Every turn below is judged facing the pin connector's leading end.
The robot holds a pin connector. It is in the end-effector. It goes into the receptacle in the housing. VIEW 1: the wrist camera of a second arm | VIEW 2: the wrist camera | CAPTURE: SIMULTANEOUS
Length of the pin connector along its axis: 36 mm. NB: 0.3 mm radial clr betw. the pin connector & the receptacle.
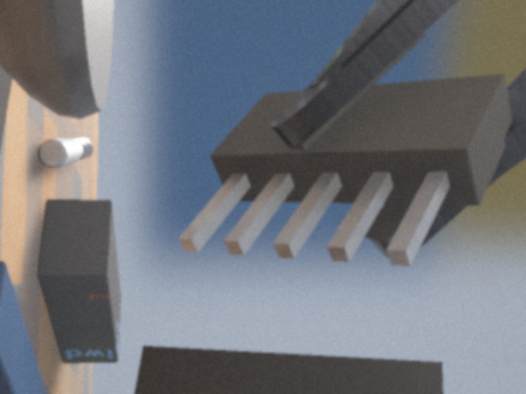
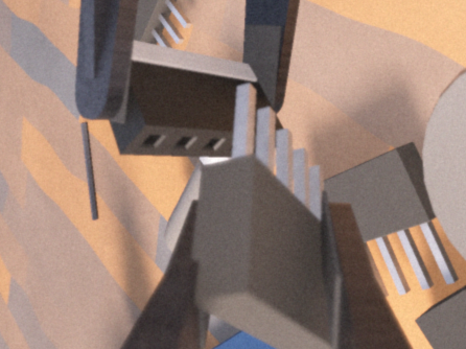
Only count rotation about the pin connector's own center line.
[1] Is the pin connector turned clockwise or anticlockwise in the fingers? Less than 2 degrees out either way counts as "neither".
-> Clockwise
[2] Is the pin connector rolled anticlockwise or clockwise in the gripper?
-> Clockwise
